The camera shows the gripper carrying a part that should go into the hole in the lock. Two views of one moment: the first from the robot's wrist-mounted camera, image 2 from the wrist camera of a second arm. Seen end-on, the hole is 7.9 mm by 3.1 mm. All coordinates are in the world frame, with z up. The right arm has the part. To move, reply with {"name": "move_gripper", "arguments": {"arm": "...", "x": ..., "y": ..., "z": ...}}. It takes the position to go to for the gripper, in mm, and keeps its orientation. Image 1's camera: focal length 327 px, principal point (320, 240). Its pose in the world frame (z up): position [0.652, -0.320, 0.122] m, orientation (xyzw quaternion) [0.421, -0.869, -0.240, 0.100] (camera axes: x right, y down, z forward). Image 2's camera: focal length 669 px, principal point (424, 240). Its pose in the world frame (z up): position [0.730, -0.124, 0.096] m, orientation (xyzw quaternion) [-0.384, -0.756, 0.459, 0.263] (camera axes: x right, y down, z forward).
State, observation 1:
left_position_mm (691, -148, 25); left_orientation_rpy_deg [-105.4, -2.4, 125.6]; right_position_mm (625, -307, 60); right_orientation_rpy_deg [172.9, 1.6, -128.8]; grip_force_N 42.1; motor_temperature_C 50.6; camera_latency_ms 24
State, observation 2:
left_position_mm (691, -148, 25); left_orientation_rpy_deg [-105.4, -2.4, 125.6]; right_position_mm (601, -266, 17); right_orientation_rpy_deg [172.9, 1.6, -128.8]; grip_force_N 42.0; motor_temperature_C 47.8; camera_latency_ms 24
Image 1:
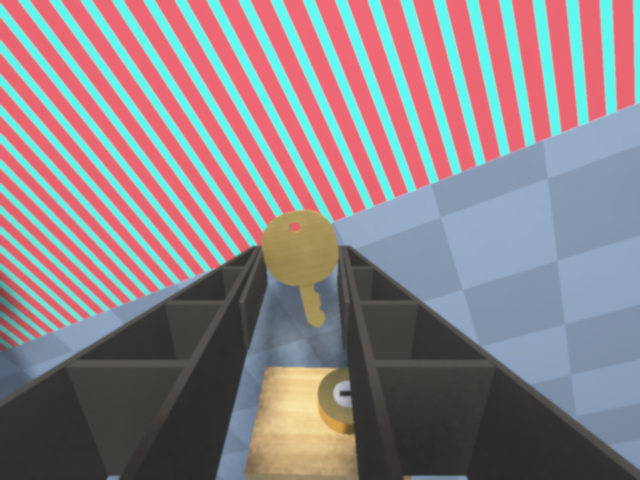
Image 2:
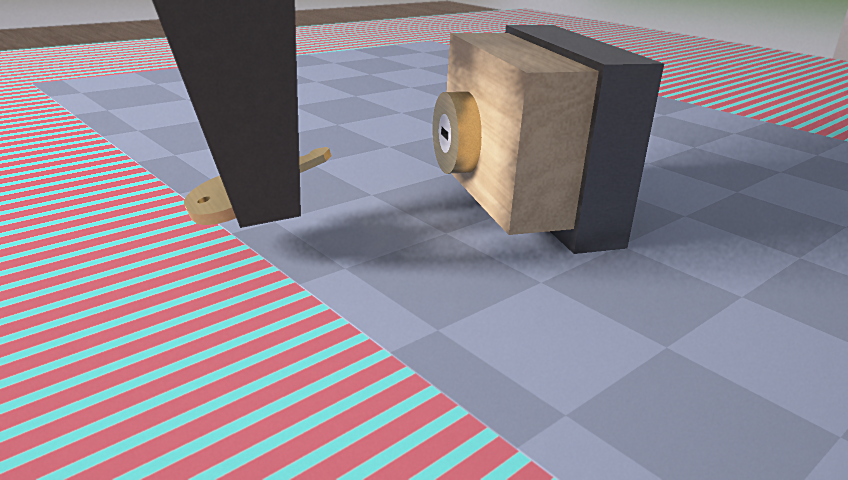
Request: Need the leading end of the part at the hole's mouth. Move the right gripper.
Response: {"name": "move_gripper", "arguments": {"arm": "right", "x": 559, "y": -250, "z": 17}}

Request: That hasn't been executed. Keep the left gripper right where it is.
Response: {"name": "move_gripper", "arguments": {"arm": "left", "x": 691, "y": -148, "z": 25}}
